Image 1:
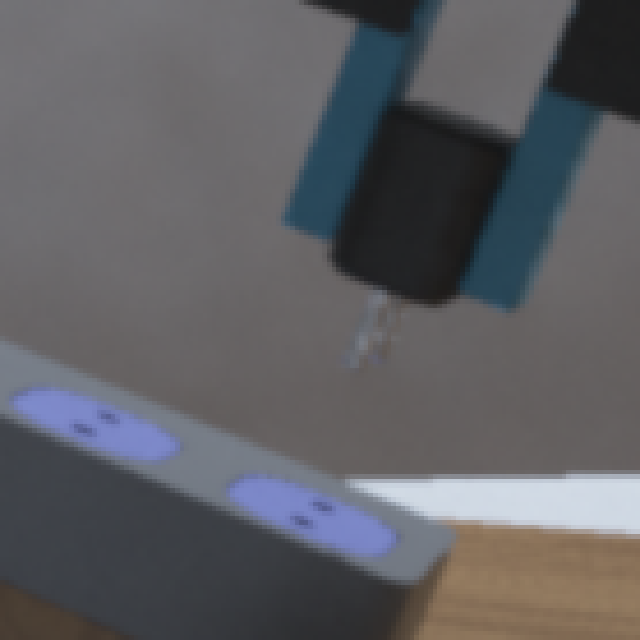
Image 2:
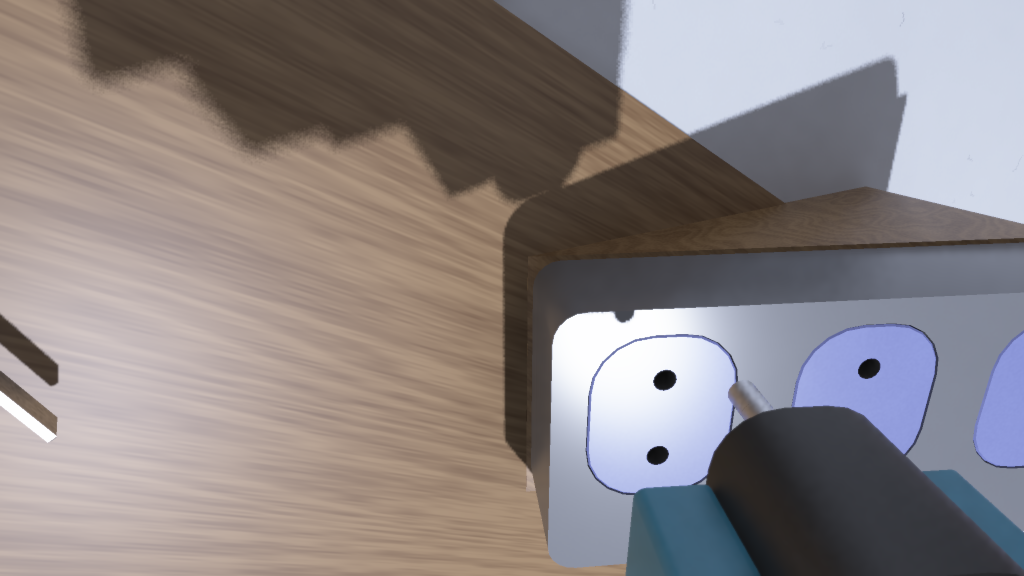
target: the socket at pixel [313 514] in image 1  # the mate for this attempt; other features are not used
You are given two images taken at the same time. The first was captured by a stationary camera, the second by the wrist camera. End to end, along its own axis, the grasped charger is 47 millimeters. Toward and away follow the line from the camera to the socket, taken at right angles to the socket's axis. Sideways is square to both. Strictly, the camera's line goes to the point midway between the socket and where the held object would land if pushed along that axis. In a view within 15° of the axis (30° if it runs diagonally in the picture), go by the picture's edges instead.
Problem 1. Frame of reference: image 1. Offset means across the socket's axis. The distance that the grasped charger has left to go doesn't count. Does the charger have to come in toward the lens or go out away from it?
out

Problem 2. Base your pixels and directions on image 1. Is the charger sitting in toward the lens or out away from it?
in

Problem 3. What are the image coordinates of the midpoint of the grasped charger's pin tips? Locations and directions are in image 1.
(362, 362)

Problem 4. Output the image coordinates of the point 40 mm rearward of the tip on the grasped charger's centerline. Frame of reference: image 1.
(444, 158)

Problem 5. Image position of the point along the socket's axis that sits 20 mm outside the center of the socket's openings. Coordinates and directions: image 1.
(351, 418)

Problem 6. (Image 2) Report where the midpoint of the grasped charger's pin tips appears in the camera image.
(731, 442)

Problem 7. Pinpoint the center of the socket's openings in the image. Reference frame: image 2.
(661, 418)

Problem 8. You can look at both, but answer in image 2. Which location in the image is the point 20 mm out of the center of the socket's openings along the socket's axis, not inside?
(693, 478)

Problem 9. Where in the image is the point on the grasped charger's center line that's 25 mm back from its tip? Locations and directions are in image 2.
(810, 558)

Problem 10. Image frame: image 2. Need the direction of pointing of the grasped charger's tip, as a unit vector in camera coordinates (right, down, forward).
[-0.10, -0.38, 0.92]

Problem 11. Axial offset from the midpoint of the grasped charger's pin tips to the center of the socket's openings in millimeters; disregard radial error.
33.6 mm

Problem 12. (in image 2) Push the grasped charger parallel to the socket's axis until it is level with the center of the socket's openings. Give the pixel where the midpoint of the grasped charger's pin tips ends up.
(666, 345)

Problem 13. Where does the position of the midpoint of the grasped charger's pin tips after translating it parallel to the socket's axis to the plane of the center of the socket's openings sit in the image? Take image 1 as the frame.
(296, 529)
